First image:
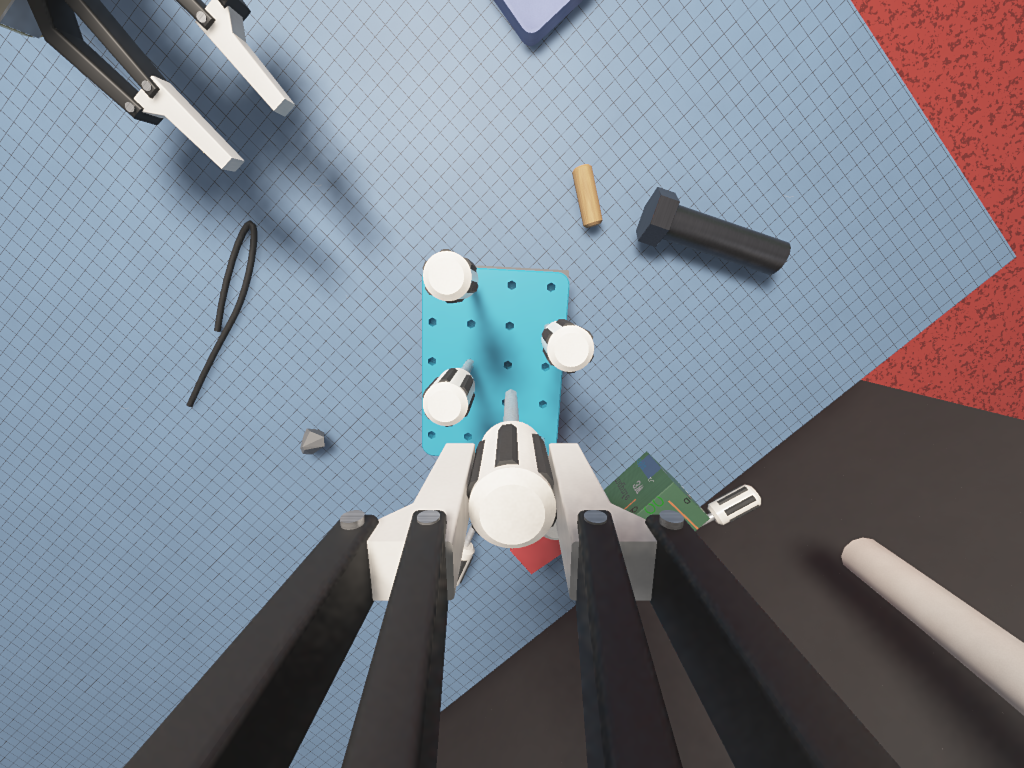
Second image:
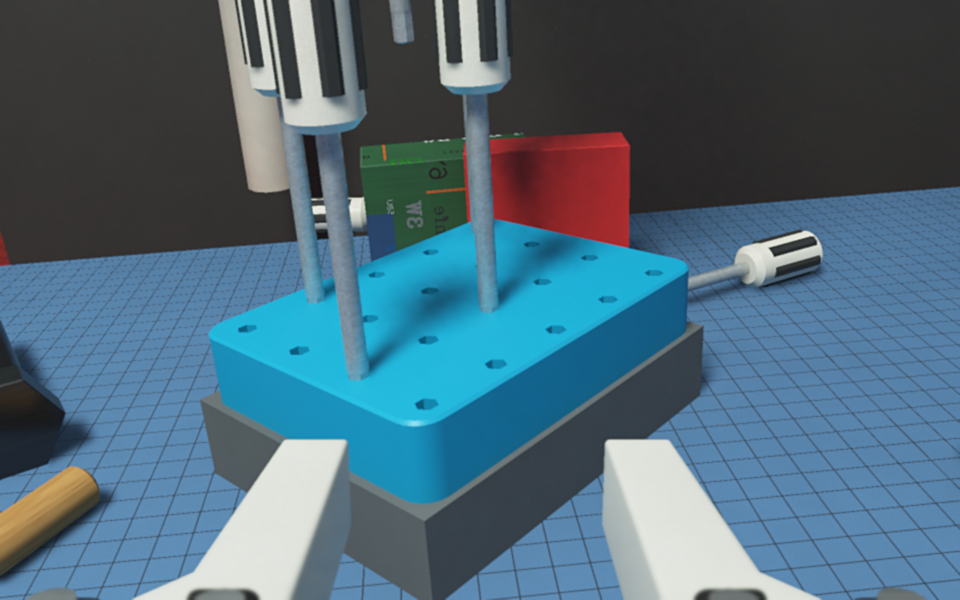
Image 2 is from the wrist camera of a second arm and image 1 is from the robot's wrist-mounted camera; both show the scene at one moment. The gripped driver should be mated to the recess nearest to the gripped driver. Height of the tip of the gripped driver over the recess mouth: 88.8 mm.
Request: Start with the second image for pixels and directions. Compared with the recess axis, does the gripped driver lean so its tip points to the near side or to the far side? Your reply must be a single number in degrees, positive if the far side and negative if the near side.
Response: 1
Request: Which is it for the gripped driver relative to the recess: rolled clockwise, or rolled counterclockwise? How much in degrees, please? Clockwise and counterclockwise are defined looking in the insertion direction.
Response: Counterclockwise, 3 degrees
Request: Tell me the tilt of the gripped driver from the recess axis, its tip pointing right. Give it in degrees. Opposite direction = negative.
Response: 1
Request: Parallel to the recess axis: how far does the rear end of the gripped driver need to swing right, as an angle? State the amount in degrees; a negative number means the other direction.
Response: 1
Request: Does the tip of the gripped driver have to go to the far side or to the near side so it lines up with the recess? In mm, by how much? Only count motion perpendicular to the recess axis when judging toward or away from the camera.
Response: Near side, 3 mm
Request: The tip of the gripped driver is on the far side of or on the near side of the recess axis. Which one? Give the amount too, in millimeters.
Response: Far side, 3 mm
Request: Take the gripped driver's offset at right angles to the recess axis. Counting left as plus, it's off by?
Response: 1 mm
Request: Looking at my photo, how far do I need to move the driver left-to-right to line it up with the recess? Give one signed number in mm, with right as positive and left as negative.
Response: +1 mm
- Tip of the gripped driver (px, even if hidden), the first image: (511, 394)
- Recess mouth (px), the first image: (507, 365)
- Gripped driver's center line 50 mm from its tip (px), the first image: (511, 420)
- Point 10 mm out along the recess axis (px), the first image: (507, 367)
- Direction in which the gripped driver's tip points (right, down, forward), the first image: [0.00, -0.20, 0.98]
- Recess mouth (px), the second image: (429, 290)
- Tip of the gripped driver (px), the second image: (404, 42)
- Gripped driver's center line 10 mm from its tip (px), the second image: (401, 10)
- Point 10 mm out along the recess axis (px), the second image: (427, 265)
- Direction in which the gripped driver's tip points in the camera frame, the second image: [0.08, 0.91, 0.41]
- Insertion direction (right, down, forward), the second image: [0.06, 0.91, 0.40]
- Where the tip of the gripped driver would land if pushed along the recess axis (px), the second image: (426, 288)
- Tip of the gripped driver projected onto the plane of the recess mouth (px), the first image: (511, 366)
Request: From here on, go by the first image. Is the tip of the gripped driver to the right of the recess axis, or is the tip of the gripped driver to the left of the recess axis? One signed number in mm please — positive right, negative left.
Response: 3
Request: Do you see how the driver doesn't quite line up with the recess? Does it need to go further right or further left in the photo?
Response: It needs to go further left.
